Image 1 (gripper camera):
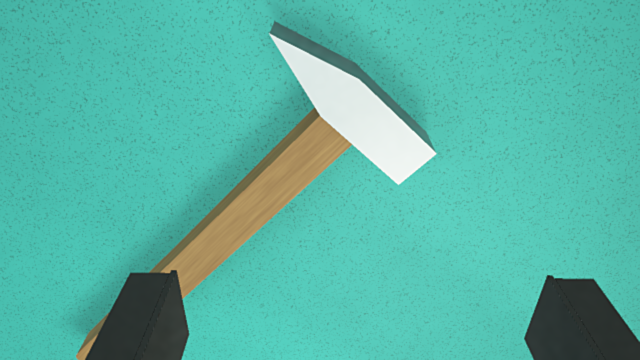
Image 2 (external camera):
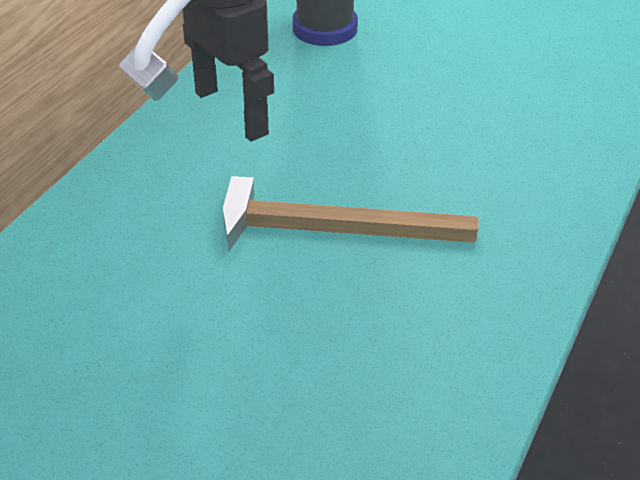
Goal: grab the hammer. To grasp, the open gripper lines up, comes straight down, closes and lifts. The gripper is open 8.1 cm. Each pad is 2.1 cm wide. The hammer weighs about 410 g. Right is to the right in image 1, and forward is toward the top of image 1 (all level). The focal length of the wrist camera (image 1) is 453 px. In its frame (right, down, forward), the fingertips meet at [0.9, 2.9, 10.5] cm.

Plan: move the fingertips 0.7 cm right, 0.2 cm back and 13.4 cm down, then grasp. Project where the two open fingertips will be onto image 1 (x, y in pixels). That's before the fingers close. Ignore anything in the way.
[270, 98] and [437, 100]

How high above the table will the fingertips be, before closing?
1.0 cm

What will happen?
It's held firmly, and lifts cleanly.
